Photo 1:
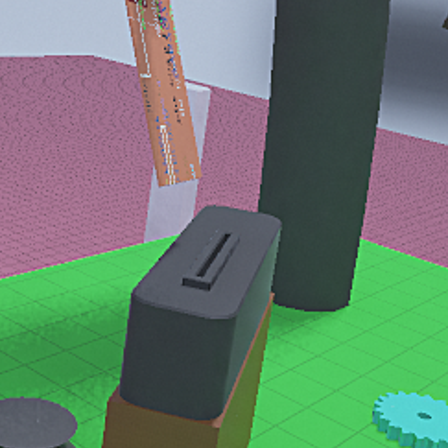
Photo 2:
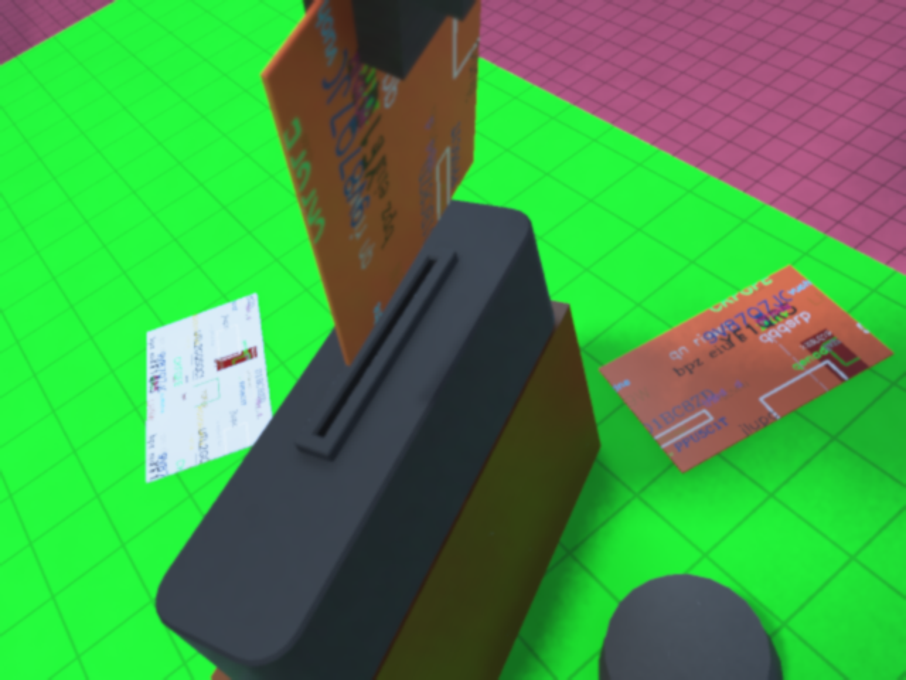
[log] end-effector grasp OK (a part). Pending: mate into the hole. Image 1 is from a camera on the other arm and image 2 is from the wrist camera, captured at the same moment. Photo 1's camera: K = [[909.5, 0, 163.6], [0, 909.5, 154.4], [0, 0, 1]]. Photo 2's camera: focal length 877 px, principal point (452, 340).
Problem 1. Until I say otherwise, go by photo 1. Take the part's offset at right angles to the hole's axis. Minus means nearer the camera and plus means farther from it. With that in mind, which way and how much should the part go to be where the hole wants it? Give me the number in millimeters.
+2.3 mm

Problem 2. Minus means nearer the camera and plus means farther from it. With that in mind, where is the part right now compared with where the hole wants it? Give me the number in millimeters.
-2.3 mm

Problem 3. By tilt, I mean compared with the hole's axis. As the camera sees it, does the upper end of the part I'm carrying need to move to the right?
Yes

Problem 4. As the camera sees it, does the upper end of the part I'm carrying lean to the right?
No

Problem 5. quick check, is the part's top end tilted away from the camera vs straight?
yes

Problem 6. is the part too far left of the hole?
yes

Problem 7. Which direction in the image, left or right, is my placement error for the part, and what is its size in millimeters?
Left, 15.8 mm
